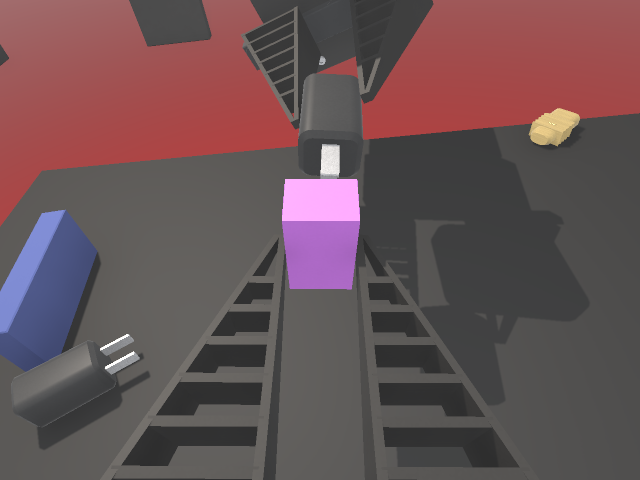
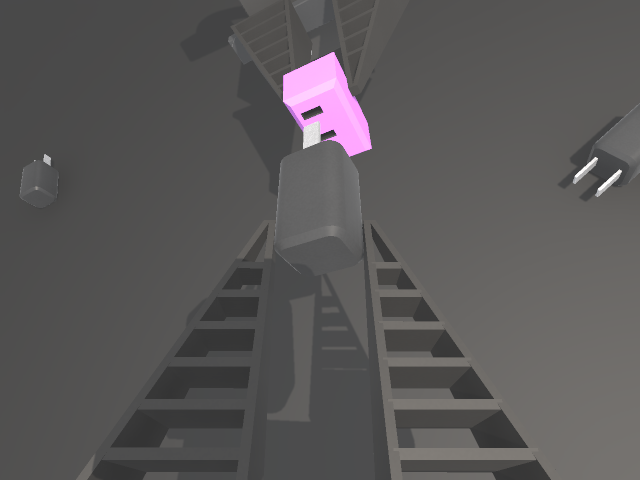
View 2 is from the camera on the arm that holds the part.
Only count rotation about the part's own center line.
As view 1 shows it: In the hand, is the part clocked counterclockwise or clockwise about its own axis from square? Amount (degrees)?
27.4° clockwise
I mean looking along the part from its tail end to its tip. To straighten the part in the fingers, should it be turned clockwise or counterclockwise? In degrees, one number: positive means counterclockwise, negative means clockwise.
-27.4
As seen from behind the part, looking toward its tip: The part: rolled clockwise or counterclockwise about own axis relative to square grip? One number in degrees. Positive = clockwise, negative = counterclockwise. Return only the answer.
-27.4
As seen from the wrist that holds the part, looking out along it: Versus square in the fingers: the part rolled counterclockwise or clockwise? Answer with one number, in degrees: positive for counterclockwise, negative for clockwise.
27.4
